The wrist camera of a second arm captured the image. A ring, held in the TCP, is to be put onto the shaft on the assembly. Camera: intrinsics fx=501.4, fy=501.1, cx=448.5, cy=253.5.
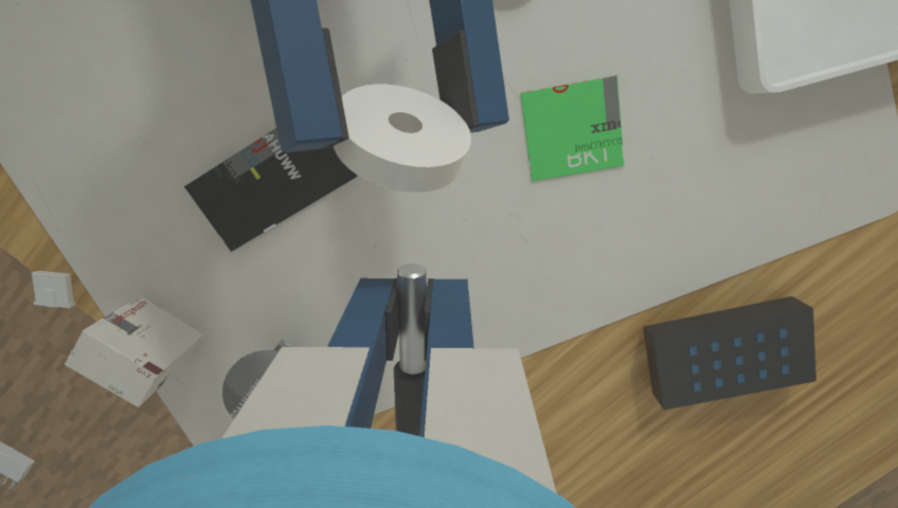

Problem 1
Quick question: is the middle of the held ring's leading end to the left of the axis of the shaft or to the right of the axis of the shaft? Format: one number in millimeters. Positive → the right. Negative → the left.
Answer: -3.2
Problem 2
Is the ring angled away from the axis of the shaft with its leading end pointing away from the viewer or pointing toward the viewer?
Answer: Away
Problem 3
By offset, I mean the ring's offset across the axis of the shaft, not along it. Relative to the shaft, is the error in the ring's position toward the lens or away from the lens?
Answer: Away from the lens
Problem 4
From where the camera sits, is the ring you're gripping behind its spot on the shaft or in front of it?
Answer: Behind
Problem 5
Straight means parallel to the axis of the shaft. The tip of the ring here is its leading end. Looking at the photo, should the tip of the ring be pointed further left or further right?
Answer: It should be pointed further right.
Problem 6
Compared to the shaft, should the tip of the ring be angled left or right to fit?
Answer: Right.
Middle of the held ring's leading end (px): (399, 148)
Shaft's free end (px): (411, 269)
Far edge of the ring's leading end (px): (404, 113)
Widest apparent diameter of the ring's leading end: 133 px
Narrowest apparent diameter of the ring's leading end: 77 px
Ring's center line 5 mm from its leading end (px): (402, 135)
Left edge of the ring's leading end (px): (332, 136)
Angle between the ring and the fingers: 46 degrees
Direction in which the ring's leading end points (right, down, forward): [-0.27, 0.66, 0.70]
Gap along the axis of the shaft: 37.8 mm
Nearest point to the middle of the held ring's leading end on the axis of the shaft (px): (409, 153)
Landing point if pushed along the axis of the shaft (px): (401, 261)
